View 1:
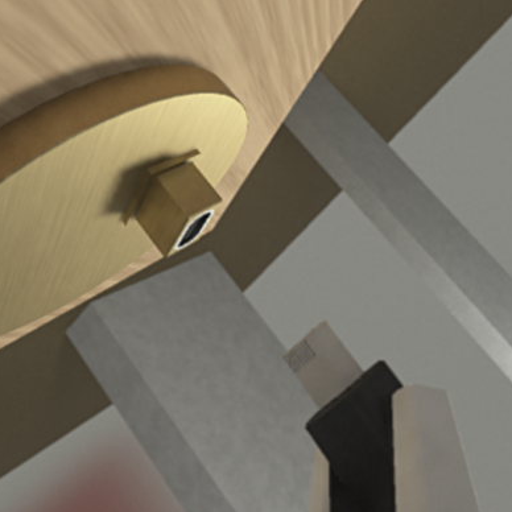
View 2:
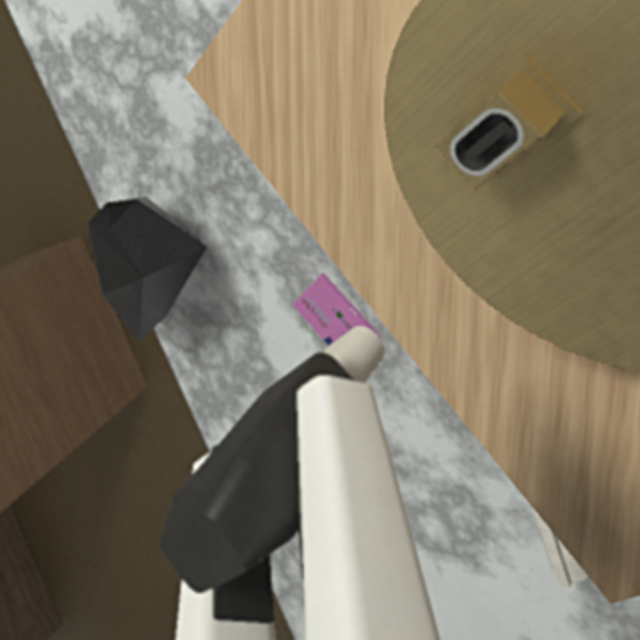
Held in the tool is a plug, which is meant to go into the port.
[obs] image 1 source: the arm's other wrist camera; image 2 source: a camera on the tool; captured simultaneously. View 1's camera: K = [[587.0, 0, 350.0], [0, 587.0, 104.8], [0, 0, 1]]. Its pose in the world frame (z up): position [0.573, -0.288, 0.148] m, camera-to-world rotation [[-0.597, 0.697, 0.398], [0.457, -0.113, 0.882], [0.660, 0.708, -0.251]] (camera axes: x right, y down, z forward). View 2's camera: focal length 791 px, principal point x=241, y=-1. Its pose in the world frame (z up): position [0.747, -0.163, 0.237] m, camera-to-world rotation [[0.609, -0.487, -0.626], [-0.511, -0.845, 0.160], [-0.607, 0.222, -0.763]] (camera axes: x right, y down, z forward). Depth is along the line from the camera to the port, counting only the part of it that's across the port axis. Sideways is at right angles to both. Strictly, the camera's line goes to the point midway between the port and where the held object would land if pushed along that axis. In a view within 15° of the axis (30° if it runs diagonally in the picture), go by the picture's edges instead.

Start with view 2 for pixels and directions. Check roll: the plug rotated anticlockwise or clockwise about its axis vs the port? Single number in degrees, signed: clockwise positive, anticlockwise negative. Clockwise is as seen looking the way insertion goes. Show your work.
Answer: Across its tip, its midline runs from x=340, y=337 to x=367, y=368
Matched to the port, that would run from x=340, y=337 to x=367, y=368
So it's rolled about 0°
Answer: 0
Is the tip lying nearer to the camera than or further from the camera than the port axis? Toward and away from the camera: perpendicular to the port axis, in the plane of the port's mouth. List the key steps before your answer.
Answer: View 2: tip at x=353, y=352, port at x=485, y=142
View 1: tip at x=303, y=338, port at x=194, y=229
Let g be the gap along the axis, d the offset away from view 2's camera, and s the offset to the right in view 2
s ≈ 7.6 mm
In view 2 it looks 37.4 mm out along the axis: 0.51 g + 0.86 d - 0.04 s = 37.4
In view 1 it looks 29.2 mm out along the axis: 0.97 g - 0.23 d - 0.12 s = 29.2
Solving: g = 36.3 mm, d = 22.3 mm
Answer: further
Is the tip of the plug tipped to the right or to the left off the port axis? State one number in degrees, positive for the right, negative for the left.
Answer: -3
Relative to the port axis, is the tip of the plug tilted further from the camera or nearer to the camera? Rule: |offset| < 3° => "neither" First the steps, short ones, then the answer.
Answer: If it were straight, the plug would be seen about 47° from end-on
It's seen about 48° from end-on
Its tail end leans 48 - 47 = 1° further from the camera, so its tip points nearer to the camera
Answer: neither
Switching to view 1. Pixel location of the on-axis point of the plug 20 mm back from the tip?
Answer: x=370, y=431
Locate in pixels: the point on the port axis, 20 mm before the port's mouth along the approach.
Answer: x=245, y=295
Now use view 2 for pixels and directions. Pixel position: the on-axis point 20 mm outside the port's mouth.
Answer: x=439, y=187
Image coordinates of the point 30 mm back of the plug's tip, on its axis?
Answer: x=243, y=498
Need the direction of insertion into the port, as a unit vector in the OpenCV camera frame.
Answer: [0.61, -0.22, 0.76]
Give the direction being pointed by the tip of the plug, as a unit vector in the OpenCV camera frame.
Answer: [0.57, -0.26, 0.78]
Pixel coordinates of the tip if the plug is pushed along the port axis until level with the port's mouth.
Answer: x=449, y=244
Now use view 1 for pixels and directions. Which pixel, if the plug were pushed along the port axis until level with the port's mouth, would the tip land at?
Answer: x=190, y=195
